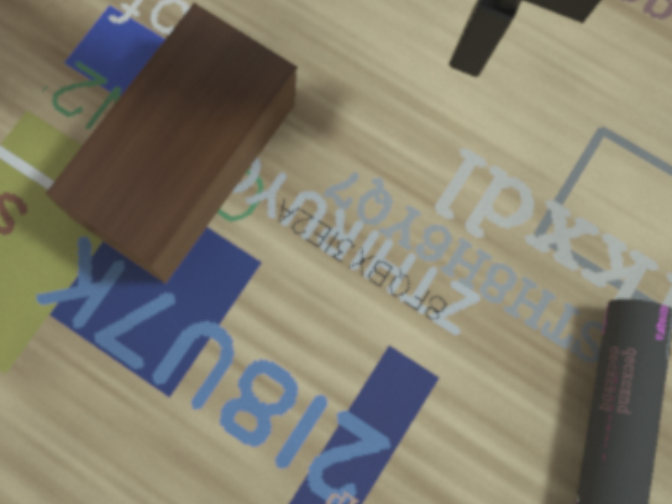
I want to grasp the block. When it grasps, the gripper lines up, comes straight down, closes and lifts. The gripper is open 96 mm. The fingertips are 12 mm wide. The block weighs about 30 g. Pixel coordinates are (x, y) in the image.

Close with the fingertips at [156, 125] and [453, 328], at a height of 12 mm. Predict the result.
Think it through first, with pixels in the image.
Way in: a finger hits the block at [163, 86].
Answer: A finger hits the block on the way in.
